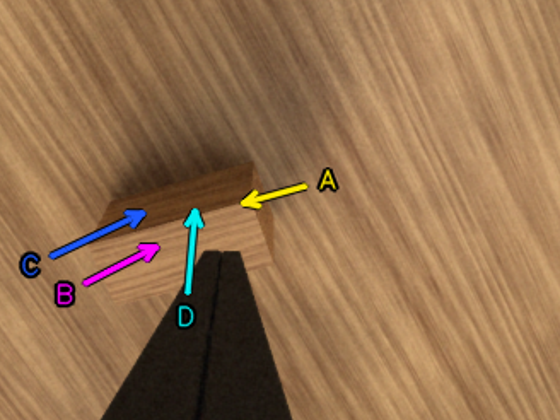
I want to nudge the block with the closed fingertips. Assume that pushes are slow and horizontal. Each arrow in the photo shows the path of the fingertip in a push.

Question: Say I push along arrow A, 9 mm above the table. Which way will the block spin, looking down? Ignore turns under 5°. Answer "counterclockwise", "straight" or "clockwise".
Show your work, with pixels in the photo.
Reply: The push goes from (304, 186) to (244, 203).
In the photo, it goes mostly left.
The center of mass is at (187, 231). Projected to the push's height, it's at (190, 218).
The push's line passes through the center of mass.
Pushing left, through the center of mass, slides it with almost no turn.
Answer: straight
